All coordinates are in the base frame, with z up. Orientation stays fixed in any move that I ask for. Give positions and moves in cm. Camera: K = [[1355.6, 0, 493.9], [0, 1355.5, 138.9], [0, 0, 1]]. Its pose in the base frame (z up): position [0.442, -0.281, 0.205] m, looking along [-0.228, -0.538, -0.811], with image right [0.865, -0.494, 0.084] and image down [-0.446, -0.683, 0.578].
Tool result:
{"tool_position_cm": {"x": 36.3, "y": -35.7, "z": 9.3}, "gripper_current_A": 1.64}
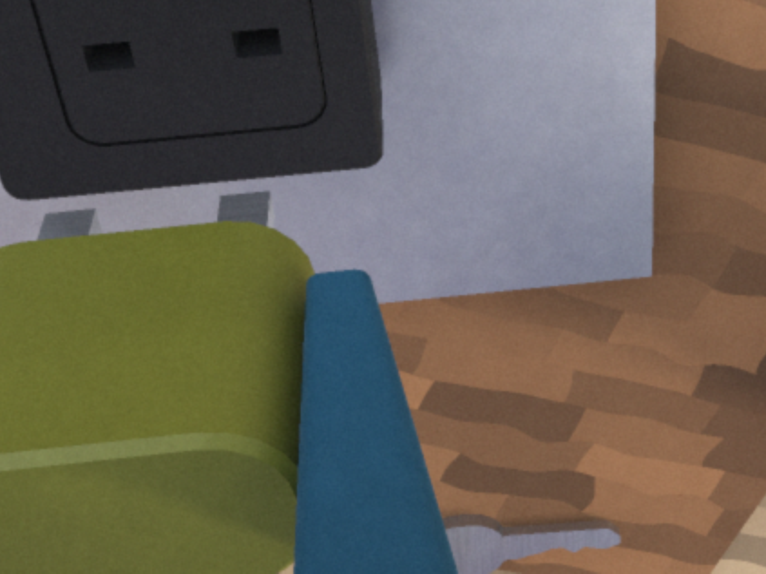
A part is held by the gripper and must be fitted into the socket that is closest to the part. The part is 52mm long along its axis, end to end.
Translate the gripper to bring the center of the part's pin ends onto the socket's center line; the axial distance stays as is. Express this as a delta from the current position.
{"x": 0.0, "y": 0.2, "z": 0.0}
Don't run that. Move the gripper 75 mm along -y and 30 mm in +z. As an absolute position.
{"x": 36.3, "y": -43.2, "z": 12.3}
